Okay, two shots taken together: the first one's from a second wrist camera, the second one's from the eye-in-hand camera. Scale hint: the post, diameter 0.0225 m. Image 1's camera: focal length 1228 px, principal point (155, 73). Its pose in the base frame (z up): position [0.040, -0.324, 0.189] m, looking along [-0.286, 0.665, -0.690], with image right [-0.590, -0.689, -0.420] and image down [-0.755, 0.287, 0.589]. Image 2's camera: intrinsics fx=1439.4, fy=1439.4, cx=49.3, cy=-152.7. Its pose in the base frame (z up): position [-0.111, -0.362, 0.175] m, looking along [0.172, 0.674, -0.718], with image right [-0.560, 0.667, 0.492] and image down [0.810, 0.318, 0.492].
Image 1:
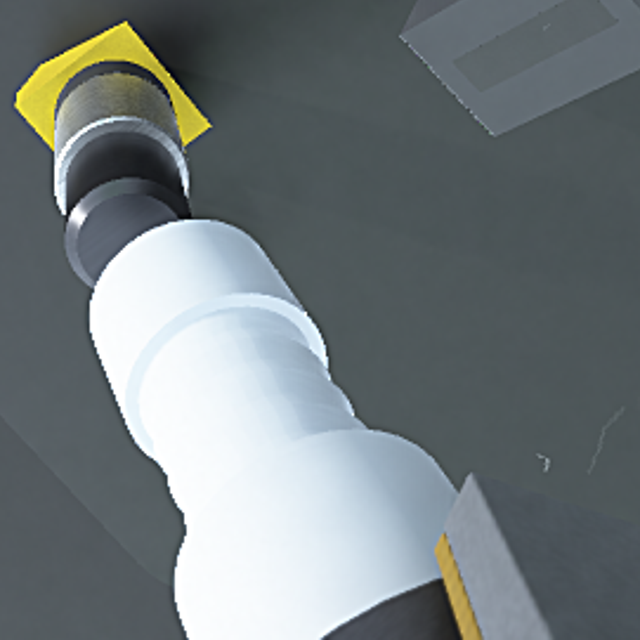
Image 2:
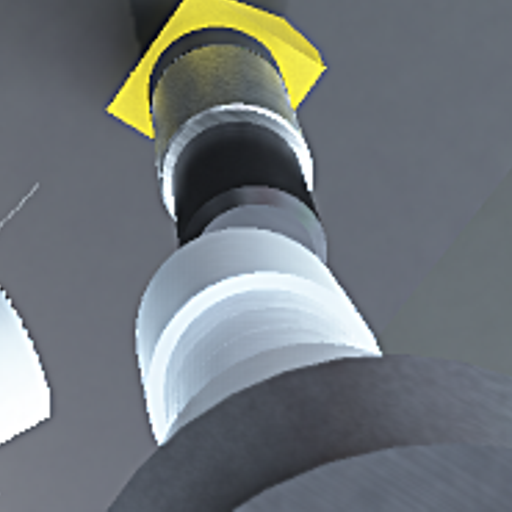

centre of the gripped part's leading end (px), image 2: (242, 334)
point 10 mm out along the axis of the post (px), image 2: (263, 294)
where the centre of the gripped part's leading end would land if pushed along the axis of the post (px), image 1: (166, 225)
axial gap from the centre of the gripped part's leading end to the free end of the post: 29 mm
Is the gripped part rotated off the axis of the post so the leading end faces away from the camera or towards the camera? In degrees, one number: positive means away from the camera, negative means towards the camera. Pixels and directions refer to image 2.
12
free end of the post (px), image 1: (130, 244)
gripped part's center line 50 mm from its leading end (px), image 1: (311, 541)
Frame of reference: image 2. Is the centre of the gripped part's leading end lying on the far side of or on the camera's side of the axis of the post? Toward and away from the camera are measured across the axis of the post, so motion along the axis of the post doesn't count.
camera's side
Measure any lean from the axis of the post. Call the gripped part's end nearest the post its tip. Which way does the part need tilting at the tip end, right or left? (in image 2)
Right
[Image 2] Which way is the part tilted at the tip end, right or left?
Left
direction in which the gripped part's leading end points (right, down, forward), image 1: [-0.27, -0.36, 0.89]
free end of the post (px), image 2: (255, 260)
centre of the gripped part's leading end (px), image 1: (182, 303)
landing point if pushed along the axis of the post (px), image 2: (222, 231)
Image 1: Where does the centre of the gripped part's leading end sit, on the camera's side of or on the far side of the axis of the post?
camera's side
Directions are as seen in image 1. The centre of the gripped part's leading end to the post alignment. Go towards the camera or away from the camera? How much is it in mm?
away, 2 mm
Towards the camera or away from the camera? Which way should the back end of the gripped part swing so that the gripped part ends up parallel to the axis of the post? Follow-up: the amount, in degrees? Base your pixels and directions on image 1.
towards, 7 degrees
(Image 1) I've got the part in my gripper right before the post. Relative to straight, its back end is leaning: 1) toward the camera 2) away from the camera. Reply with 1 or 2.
2
